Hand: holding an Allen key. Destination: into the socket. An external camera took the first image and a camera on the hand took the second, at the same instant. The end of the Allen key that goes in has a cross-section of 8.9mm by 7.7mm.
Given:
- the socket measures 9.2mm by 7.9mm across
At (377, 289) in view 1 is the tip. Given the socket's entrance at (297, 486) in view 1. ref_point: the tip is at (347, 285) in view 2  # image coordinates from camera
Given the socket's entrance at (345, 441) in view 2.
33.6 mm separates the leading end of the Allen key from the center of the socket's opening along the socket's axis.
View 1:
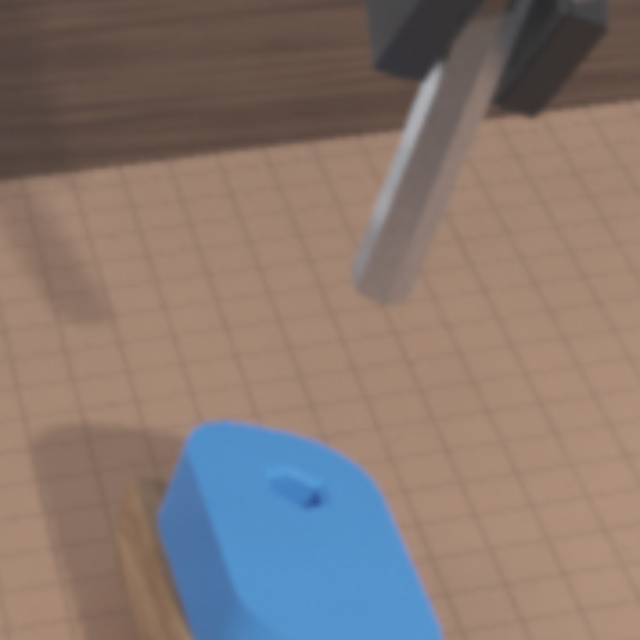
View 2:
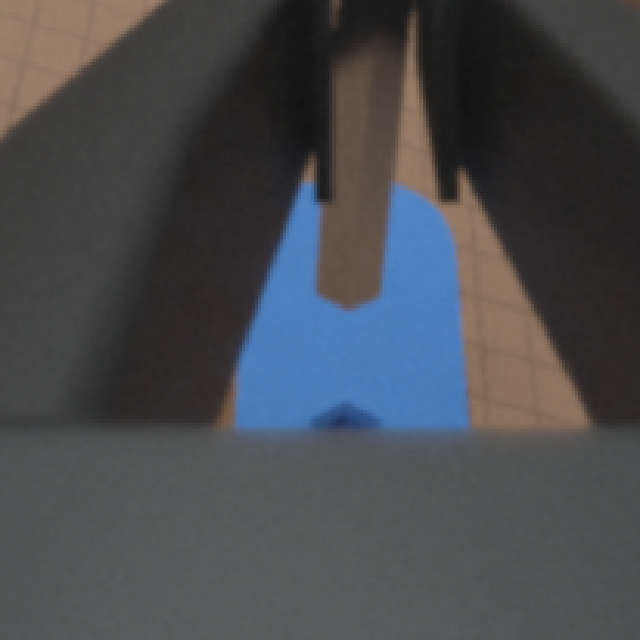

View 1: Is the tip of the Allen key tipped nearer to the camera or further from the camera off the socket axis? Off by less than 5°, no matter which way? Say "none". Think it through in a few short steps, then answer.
Tip at (377, 289)
30 mm back along its center line: (451, 105)
If it were straight, that would be at (457, 93)
The difference has a component of 10.7 px nearer to the camera
At about 2.42 px/mm, that's 10.7 / 2.42 = 4.4 mm
Its back end leans asin(4.4 / 30) = 8° that way, so its tip points further from the camera
So: Further
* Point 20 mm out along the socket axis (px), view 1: (344, 371)
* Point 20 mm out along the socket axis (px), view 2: (346, 352)
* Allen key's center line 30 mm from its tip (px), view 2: (366, 86)
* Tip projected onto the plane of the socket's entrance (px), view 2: (346, 441)
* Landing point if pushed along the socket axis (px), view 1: (296, 486)
